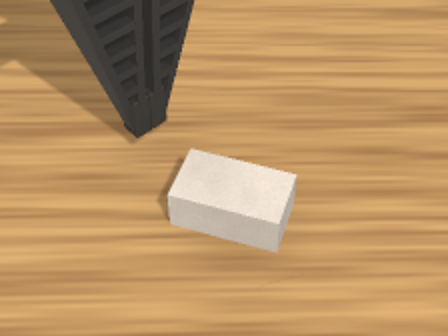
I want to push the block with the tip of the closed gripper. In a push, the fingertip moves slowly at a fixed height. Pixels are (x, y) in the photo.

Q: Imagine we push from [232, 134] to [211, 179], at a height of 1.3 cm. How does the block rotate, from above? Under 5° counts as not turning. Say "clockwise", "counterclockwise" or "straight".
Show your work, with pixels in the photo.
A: In the photo, it goes mostly down.
The center of mass is at [232, 199]. Projected to the push's height, it's at [232, 193].
The push's line passes left of the center of mass.
Pushing down, left of the center of mass, turns it counterclockwise.
Answer: counterclockwise
